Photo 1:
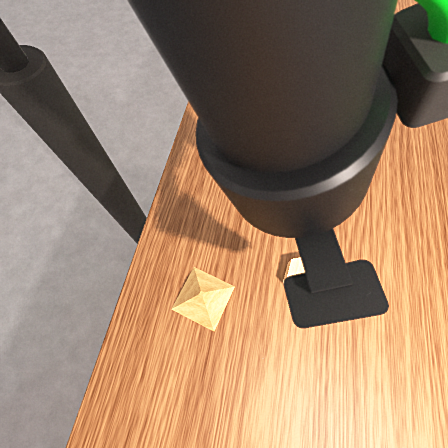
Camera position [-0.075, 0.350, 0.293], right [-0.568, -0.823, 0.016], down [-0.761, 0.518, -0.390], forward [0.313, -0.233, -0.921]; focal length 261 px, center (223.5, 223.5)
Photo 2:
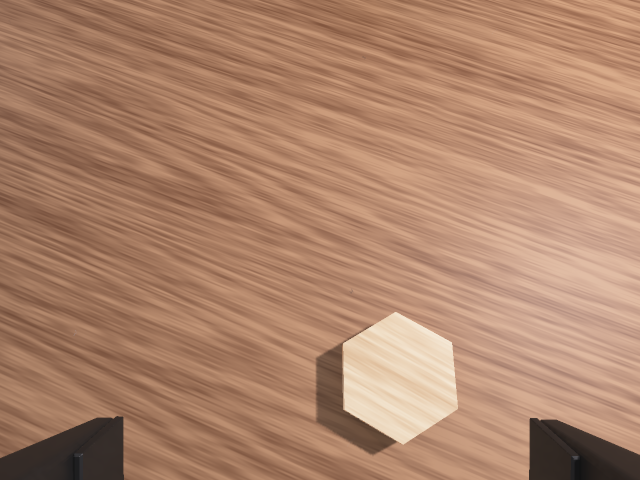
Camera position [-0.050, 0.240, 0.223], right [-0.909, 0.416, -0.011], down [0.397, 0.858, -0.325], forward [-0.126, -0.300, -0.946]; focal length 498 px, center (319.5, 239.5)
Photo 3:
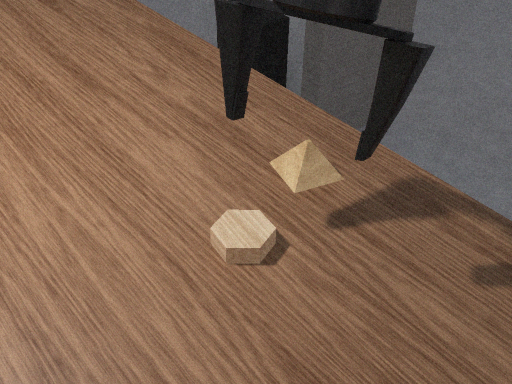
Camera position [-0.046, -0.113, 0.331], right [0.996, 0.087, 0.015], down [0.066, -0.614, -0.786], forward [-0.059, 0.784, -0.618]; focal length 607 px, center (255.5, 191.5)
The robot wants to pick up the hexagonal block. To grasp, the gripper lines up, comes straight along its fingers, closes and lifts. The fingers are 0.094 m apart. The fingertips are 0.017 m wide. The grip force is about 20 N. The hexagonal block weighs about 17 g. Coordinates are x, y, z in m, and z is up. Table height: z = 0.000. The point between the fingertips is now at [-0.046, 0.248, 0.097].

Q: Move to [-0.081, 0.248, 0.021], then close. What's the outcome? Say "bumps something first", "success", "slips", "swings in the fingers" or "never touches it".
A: never touches it
